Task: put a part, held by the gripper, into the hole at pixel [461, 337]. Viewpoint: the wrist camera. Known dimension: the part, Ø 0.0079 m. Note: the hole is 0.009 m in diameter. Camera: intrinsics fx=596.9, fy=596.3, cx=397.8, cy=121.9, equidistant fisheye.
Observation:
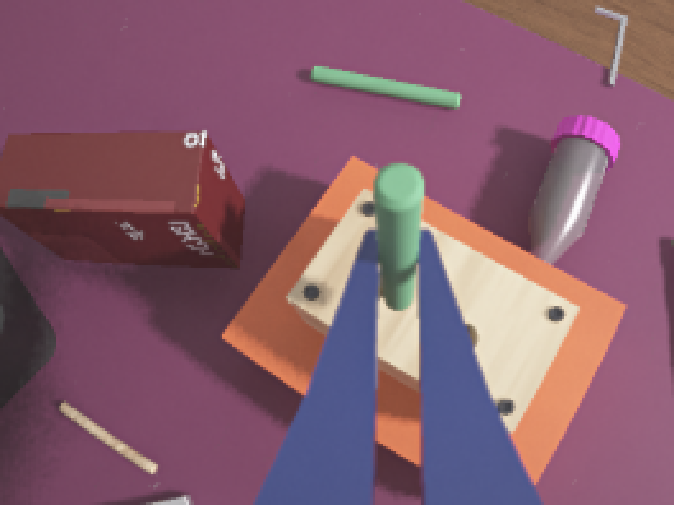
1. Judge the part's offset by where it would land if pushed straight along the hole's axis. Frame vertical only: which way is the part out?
Toward the top

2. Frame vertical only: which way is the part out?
Toward the top

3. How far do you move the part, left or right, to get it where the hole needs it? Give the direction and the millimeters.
18.0 mm right
